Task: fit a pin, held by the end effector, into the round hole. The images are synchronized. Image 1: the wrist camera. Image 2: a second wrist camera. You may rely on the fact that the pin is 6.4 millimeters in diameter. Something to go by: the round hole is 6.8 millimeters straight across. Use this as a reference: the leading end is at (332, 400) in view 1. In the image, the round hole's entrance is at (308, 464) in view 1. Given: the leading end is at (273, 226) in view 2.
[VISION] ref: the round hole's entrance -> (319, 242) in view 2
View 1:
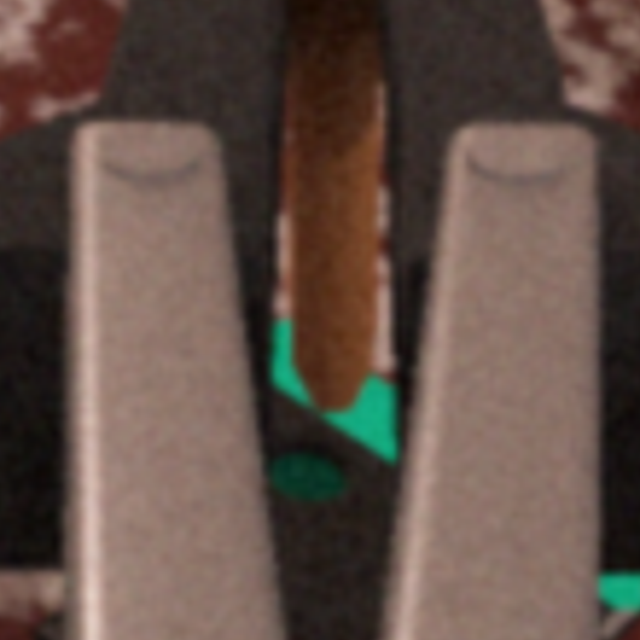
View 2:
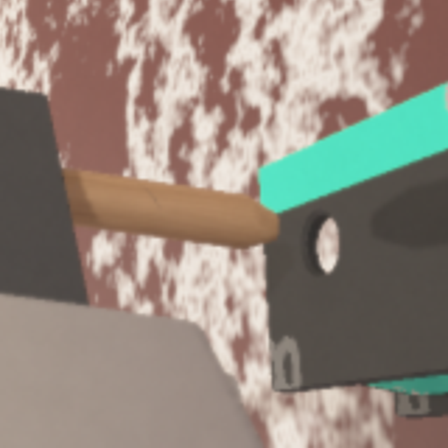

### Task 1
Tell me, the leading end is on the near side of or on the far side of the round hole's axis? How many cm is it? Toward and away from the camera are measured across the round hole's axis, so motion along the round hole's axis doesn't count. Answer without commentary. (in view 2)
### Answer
0.05 cm to the near side

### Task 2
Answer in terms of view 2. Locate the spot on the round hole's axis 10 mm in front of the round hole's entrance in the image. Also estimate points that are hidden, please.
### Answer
(248, 226)

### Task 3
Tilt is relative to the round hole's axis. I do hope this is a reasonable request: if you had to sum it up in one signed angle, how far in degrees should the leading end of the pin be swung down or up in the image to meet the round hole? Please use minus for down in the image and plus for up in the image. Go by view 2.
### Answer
-5°

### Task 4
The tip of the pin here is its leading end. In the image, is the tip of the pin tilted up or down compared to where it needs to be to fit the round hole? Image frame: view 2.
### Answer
up

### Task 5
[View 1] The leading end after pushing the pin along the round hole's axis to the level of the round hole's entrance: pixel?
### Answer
(319, 466)

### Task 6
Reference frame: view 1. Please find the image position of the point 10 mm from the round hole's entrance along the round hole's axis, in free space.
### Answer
(327, 367)

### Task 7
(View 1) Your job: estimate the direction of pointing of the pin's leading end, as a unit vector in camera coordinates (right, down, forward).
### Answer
[-0.02, 0.92, 0.39]

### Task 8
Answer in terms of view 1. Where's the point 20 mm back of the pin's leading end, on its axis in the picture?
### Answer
(333, 173)

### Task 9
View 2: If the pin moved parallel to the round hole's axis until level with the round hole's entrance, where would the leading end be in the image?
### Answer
(322, 237)

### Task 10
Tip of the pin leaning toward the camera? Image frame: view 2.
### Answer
Yes

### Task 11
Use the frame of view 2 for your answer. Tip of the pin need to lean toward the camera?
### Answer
No

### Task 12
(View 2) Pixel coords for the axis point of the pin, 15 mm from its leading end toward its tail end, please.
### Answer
(156, 209)

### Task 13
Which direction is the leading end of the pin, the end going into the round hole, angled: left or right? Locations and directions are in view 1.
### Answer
right
